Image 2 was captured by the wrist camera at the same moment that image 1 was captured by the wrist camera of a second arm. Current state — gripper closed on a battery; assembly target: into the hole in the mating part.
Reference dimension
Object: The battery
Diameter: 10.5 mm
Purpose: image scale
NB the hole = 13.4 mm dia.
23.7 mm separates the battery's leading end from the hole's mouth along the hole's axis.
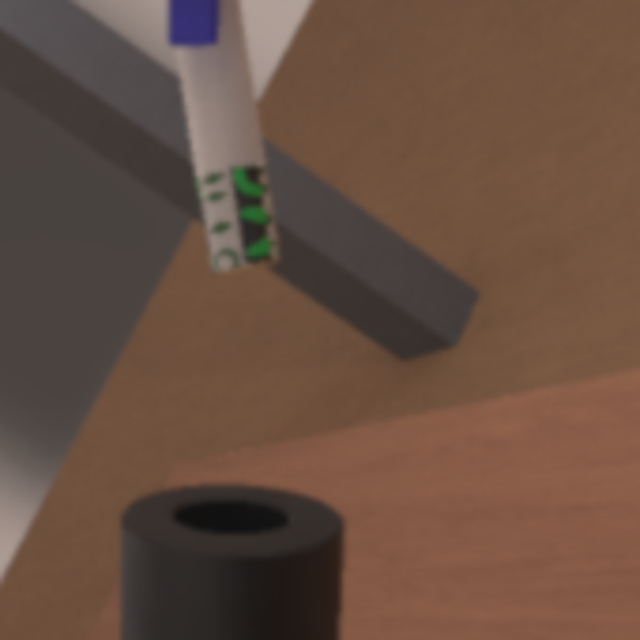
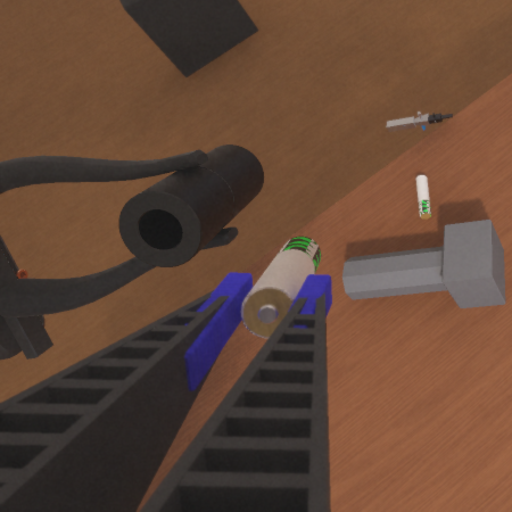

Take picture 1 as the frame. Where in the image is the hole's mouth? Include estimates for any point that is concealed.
x=230, y=514
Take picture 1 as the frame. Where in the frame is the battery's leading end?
x=246, y=268
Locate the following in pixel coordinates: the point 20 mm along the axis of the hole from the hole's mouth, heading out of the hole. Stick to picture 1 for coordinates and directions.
x=233, y=344
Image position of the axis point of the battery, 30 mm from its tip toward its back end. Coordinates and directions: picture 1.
x=215, y=74
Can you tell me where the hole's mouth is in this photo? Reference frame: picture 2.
x=159, y=230
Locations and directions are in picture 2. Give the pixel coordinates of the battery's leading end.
x=301, y=255
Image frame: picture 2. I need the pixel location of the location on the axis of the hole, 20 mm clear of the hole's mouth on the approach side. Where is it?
x=123, y=258
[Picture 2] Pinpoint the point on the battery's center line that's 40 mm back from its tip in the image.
x=273, y=305
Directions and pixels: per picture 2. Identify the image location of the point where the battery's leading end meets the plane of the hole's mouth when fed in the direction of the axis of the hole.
x=321, y=222
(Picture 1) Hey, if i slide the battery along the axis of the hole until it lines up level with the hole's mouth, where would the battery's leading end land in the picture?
x=243, y=416
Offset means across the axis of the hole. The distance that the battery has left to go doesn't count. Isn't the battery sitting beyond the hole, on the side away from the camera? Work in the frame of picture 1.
Yes
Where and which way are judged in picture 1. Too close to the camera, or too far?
Too far.
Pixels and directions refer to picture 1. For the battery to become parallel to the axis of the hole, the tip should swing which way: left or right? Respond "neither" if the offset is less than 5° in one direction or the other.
left
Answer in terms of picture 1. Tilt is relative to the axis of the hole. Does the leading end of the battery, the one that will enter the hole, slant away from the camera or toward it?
toward
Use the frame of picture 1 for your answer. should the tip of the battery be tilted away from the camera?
yes
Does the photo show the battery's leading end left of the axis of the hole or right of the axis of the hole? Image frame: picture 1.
right
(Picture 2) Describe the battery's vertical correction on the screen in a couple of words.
Move it down
